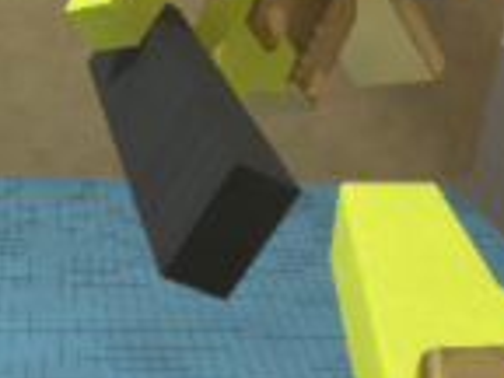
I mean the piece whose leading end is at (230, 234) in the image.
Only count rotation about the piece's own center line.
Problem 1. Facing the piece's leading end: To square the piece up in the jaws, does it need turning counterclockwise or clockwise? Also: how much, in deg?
24° clockwise
